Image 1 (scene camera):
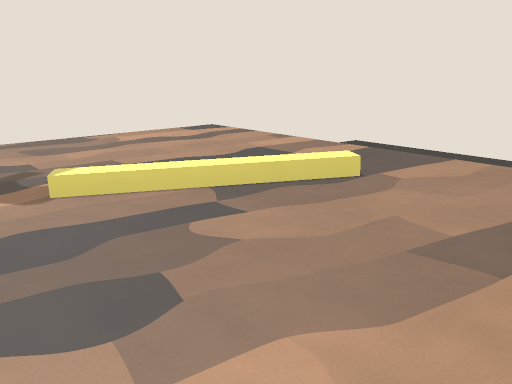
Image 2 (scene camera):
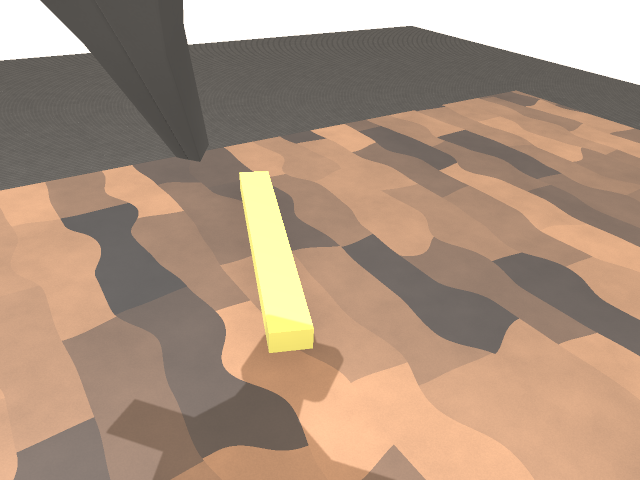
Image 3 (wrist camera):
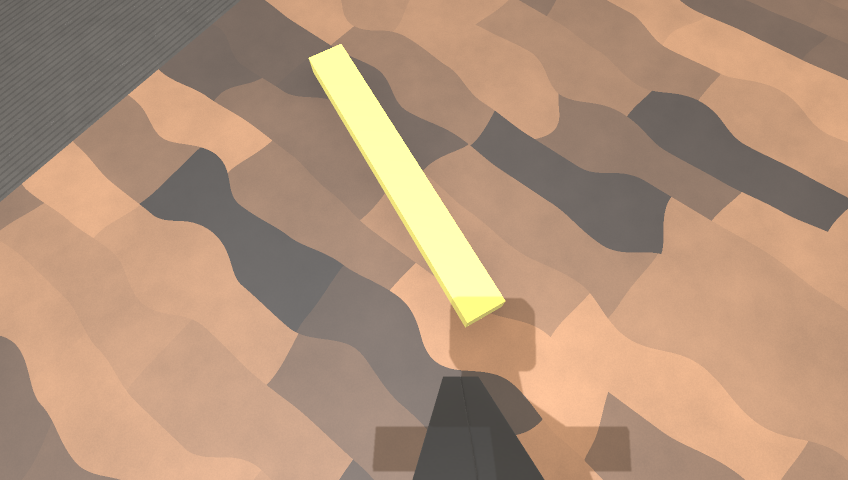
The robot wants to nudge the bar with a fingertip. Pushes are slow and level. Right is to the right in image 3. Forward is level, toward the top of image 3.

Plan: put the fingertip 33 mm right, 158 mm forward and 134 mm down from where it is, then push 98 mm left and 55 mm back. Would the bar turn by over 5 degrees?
Yes
